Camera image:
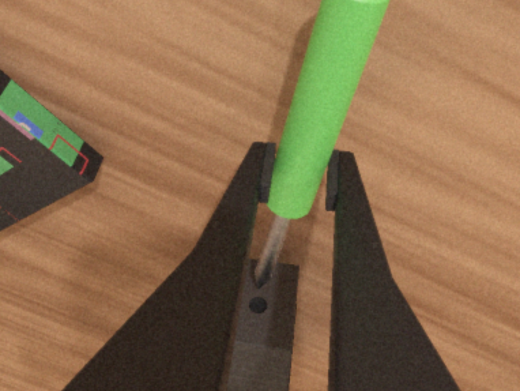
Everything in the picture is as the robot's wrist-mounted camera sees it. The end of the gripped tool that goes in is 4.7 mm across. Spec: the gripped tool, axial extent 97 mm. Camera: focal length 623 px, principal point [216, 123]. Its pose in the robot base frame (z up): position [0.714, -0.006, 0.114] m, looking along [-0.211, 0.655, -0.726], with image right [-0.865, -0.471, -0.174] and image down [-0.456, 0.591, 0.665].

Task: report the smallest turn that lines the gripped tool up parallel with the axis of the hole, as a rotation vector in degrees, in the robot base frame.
[0, 0, 9]
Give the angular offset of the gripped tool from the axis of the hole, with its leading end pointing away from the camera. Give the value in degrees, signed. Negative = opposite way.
0
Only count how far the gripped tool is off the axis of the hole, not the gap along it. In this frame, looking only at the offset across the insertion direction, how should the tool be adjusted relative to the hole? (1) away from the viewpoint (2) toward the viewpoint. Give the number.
2
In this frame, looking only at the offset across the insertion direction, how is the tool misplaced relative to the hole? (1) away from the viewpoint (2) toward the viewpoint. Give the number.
1
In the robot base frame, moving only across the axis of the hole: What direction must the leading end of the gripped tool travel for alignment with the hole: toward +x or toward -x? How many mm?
0 mm
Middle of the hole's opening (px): [258, 305]
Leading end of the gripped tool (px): [258, 288]
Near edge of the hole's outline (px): [257, 313]
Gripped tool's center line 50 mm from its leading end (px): [299, 165]
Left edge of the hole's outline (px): [248, 304]
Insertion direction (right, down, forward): [0.02, 0.74, 0.67]
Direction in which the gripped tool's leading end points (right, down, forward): [-0.13, 0.72, 0.68]
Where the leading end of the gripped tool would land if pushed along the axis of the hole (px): [258, 293]
